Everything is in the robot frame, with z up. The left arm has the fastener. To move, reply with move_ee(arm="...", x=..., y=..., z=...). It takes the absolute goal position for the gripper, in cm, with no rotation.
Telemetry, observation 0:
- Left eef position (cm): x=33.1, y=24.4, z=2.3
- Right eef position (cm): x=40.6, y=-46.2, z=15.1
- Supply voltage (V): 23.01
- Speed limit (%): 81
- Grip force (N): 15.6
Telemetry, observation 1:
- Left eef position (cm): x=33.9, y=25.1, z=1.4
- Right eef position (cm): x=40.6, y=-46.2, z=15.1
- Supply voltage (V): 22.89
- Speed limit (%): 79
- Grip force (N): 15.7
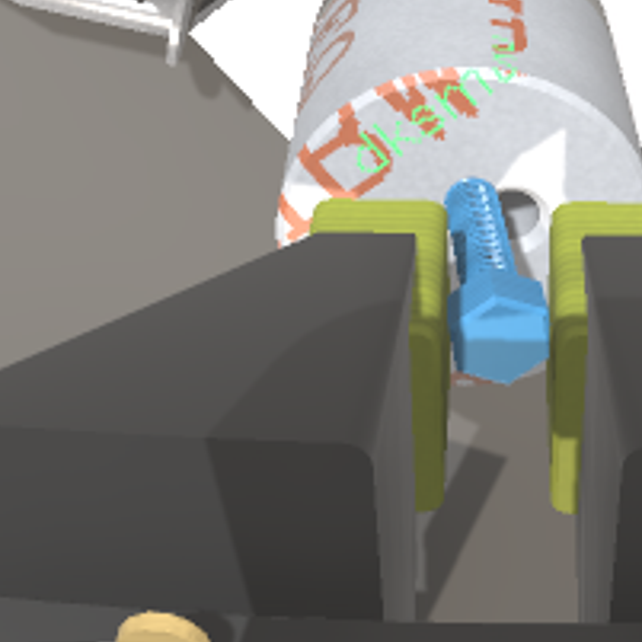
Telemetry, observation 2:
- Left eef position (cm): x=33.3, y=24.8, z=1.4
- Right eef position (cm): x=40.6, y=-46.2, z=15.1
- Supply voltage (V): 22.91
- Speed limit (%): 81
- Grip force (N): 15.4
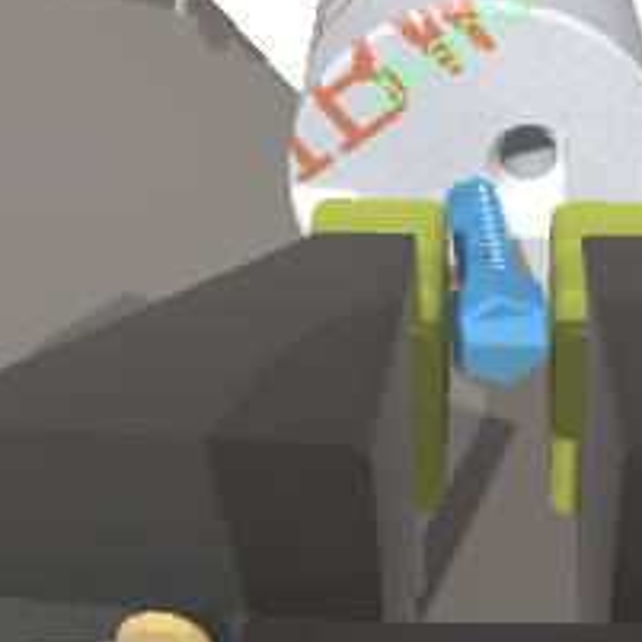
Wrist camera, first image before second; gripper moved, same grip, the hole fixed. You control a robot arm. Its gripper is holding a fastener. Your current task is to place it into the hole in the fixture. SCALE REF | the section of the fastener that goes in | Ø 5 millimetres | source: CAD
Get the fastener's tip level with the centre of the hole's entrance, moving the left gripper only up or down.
move_ee(arm="left", x=33.3, y=24.8, z=1.1)
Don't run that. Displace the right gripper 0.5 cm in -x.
move_ee(arm="right", x=40.1, y=-46.2, z=15.1)
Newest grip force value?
15.4 N
